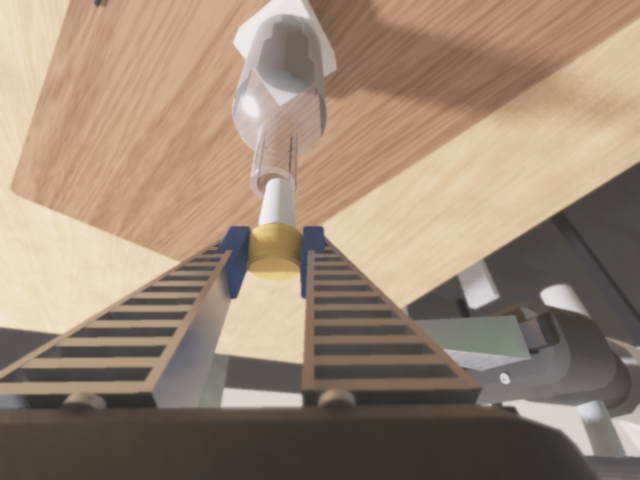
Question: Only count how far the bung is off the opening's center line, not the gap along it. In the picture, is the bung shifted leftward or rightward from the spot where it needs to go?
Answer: It's shifted rightward.
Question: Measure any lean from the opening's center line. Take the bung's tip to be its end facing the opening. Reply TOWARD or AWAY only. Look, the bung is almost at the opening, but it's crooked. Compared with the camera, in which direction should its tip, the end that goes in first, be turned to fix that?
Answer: AWAY
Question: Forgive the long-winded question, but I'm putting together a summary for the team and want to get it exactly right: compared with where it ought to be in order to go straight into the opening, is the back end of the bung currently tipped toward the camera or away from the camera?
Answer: Away
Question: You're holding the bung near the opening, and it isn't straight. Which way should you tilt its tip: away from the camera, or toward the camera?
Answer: away
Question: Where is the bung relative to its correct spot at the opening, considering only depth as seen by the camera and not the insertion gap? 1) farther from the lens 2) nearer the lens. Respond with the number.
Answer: 2
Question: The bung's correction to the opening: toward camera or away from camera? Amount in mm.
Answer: Away from camera, 6 mm.
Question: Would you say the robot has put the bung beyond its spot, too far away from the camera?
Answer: No
